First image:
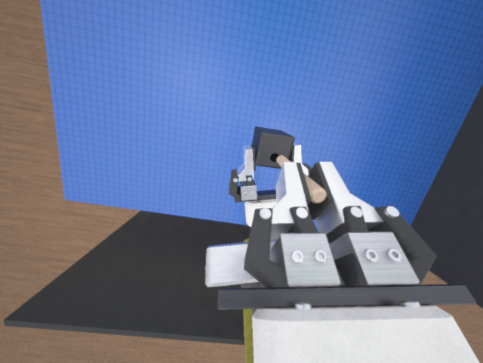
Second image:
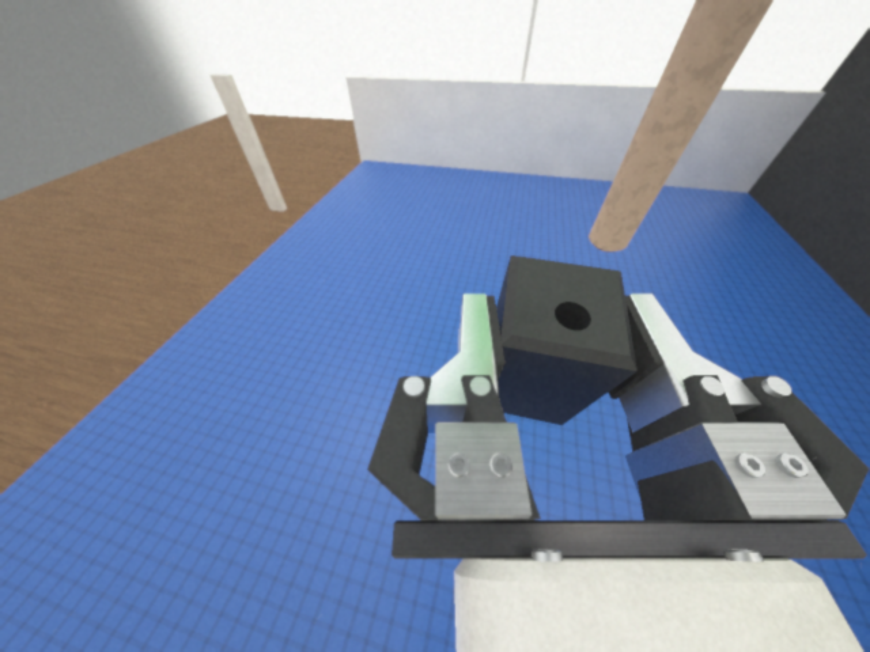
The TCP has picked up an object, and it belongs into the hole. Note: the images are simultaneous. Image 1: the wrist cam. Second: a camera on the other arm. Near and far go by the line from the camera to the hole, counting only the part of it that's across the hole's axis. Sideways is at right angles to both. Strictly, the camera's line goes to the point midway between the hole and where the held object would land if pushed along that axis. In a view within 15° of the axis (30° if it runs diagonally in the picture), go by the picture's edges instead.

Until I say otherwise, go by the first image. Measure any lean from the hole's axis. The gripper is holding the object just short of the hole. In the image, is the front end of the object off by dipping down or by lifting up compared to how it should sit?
down
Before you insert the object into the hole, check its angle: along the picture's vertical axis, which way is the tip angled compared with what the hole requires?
Down
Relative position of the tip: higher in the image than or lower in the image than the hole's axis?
Higher
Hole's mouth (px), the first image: (274, 157)
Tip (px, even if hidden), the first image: (280, 159)
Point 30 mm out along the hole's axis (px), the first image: (282, 167)
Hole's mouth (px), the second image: (572, 315)
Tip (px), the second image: (606, 243)
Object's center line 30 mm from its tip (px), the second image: (701, 61)
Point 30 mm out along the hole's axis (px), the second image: (635, 222)
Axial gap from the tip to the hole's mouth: 21.1 mm
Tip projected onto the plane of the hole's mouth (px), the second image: (569, 302)
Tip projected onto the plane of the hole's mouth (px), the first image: (275, 153)
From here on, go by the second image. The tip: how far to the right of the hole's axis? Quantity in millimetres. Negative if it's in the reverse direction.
-2.5
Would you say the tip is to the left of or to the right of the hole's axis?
Left
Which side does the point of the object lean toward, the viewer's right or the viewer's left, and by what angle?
The viewer's right, 4°
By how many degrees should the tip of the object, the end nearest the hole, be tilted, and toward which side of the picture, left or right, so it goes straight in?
4° to the left
